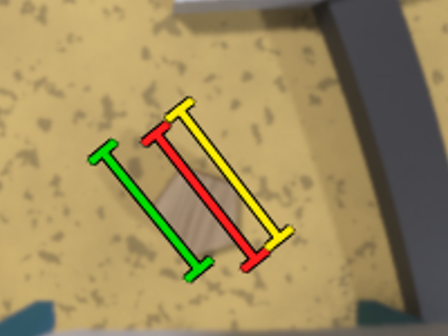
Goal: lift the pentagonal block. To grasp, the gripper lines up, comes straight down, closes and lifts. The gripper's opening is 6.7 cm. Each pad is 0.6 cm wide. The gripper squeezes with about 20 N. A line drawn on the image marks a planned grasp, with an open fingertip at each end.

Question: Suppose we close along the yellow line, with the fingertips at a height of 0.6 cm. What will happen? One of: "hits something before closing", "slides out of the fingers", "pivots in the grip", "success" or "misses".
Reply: slides out of the fingers
